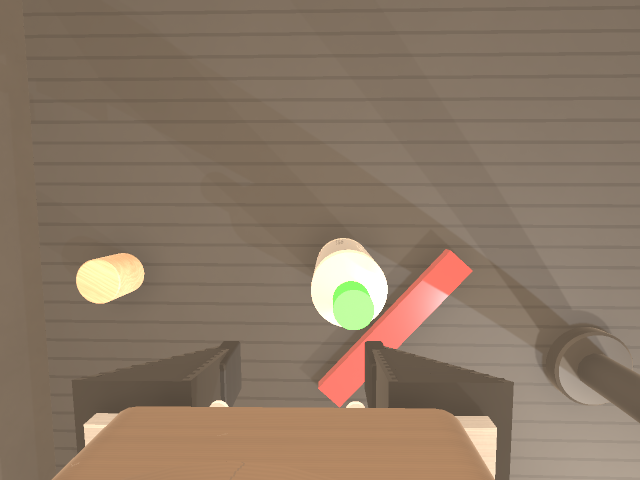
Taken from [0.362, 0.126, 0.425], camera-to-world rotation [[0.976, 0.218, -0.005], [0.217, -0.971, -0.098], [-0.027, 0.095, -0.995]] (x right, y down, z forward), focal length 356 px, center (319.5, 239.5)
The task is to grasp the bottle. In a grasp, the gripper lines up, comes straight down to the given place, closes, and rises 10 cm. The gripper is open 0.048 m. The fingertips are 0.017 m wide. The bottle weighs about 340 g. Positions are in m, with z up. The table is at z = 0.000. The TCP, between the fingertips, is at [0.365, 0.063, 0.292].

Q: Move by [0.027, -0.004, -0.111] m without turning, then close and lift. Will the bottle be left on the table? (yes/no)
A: no
